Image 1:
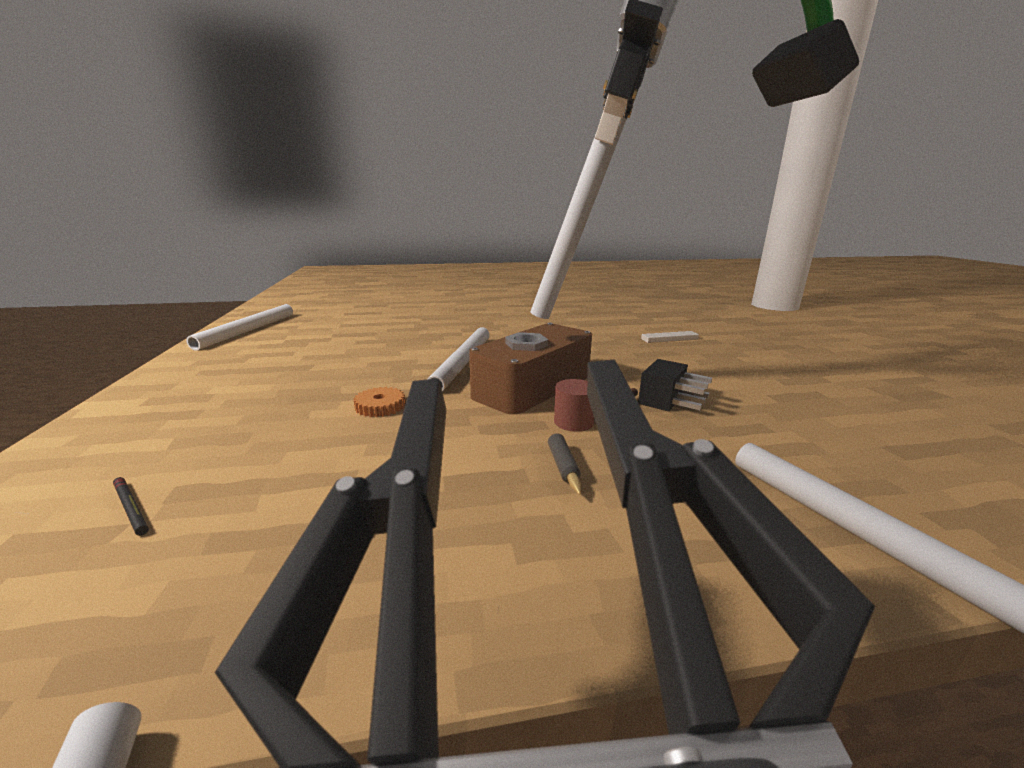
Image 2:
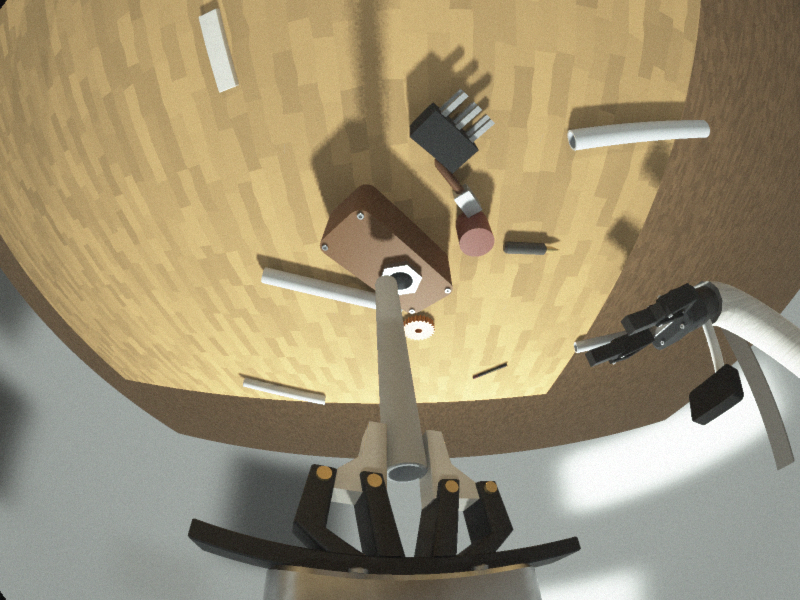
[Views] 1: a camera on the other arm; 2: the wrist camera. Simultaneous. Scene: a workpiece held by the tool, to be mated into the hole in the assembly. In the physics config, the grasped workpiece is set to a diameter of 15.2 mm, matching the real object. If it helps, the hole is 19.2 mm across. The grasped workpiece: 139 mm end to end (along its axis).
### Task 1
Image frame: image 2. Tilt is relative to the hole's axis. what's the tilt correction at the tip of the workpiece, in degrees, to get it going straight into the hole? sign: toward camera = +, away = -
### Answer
+18°

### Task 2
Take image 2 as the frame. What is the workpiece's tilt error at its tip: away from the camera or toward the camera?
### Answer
The tip is off by 18° away from the camera.

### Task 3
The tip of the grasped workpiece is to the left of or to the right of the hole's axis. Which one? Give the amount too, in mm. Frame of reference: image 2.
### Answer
Left, 10.0 mm

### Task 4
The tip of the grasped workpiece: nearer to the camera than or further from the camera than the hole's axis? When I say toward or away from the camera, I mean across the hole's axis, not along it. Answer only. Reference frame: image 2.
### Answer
Nearer

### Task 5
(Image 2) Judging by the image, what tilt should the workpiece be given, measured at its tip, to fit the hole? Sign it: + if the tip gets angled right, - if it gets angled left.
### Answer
5°

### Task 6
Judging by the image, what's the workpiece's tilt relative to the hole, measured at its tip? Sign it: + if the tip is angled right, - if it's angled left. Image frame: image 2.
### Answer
-5°

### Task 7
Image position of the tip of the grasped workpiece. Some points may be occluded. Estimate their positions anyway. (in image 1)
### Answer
(539, 314)

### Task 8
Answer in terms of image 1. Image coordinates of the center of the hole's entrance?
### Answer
(526, 338)

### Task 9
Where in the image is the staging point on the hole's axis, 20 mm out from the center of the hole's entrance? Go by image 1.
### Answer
(527, 312)

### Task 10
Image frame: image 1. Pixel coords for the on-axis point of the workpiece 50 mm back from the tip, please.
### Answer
(563, 251)

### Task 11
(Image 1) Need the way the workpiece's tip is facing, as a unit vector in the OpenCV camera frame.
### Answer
[-0.32, 0.85, 0.42]

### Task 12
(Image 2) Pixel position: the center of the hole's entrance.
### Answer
(400, 281)

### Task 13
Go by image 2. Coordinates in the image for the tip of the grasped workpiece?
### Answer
(386, 284)

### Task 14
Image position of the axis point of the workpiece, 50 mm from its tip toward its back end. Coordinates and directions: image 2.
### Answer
(390, 326)

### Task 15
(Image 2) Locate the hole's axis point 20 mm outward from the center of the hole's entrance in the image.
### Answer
(399, 300)

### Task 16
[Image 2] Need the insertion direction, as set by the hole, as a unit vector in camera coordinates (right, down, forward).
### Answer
[0.00, -0.74, 0.67]

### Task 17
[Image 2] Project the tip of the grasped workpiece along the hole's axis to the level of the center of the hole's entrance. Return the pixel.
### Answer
(387, 269)

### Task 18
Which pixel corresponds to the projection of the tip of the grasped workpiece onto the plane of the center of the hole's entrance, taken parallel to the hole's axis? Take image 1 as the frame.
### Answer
(539, 334)

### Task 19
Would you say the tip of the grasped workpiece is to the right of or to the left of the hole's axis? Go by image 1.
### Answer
Right

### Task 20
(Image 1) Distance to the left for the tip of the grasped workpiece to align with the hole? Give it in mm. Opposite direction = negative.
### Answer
9.5
